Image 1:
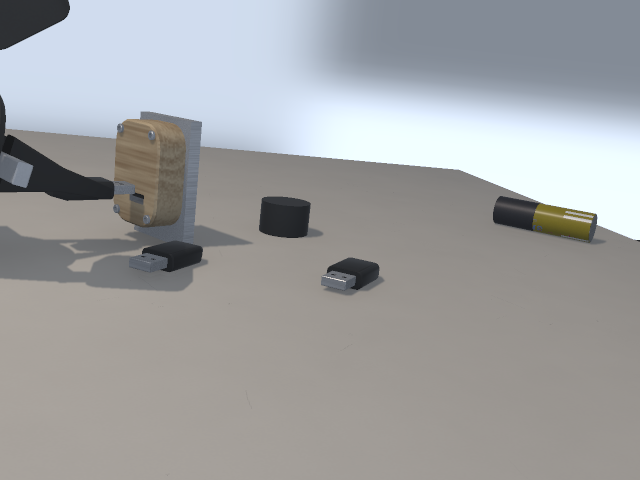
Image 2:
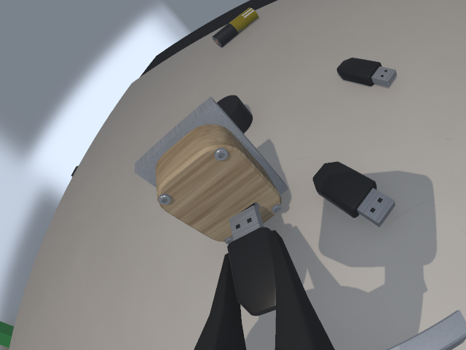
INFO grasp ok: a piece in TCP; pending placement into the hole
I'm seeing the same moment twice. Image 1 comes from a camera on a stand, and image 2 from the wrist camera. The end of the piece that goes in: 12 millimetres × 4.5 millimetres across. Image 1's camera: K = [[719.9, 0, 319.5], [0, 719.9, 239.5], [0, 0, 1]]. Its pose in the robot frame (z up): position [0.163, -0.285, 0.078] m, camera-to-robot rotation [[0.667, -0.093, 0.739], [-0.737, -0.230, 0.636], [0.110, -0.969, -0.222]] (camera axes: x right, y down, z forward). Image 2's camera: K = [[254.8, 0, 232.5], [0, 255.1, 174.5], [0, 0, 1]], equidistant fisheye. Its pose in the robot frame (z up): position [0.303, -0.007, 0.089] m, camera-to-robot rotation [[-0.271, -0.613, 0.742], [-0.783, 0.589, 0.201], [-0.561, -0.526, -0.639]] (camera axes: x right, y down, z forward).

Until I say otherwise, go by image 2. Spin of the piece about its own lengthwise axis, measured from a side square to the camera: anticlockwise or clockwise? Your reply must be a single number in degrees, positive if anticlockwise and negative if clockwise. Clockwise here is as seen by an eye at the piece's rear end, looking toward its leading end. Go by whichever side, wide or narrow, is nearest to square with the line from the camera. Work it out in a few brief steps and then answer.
Across its leading end, its midline runs from [231, 220] to [256, 207]
Square to the camera, that would run from [229, 217] to [258, 210]
So it's rolled about 25° anticlockwise
Answer: 25
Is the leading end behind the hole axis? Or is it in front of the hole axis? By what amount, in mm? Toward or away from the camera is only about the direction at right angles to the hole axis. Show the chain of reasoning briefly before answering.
Image 2: leading end at [243, 214], hole at [247, 212]
Image 1: leading end at [129, 187], hole at [136, 197]
Let g be the gap along the axis, d the offset away from image 2's camera, and s the offset to the right in image 2
s ≈ -1.6 mm
In image 2 it looks 0.2 mm out along the axis: 0.78 g + 0.63 d + 0.01 s = 0.2
In image 1 it looks -5.4 mm across the axis (down is positive): 0.85 d + 0.52 s = -5.4
Solving: g = 4.6 mm, d = -5.4 mm
Answer: in front, 5.4 mm
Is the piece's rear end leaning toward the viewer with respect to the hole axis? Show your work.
If it were straight, the piece would be seen about 51° from end-on
It's seen about 54° from end-on
Its rear end leans 54 - 51 = 3° away from the viewer, so its leading end points toward the viewer
Answer: no
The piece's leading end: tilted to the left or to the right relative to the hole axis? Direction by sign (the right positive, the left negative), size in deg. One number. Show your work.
Leading end at [243, 214]
30 mm back along its center line: [260, 282]
If it were straight, that would be at [270, 277]
The difference has a component of 10.9 px to the left
At about 2.97 px/mm, that's 10.9 / 2.97 = 3.7 mm
Its rear end leans asin(3.7 / 30) = 7° that way, so its leading end points to the right
Answer: 7
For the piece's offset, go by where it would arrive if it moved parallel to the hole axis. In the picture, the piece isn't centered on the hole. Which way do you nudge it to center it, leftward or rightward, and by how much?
Rightward, 1.6 mm
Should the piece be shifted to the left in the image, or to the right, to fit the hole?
It should be shifted to the right.
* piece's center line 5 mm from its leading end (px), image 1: [120, 187]
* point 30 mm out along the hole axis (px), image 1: [82, 200]
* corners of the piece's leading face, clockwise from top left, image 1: [124, 180], [135, 185], [134, 194], [124, 189]
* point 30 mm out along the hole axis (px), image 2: [272, 270]
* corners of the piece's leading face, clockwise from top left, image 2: [228, 218], [253, 204], [259, 209], [234, 223]
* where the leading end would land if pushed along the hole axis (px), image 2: [240, 206]
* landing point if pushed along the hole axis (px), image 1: [137, 187]
